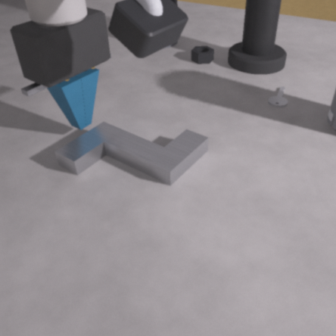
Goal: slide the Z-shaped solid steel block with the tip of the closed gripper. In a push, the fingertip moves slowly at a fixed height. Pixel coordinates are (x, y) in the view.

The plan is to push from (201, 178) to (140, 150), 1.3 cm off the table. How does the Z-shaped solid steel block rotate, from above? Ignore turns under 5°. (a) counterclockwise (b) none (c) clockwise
b

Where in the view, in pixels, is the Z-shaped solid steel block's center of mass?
(134, 151)

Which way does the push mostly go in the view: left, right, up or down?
left
